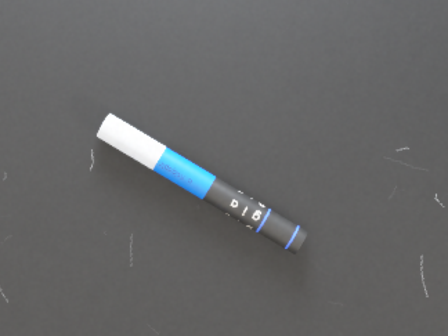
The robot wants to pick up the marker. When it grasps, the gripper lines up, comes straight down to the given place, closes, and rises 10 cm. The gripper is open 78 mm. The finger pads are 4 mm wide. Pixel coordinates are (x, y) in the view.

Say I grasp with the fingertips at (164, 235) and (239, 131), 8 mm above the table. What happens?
It's held firmly, and lifts cleanly.
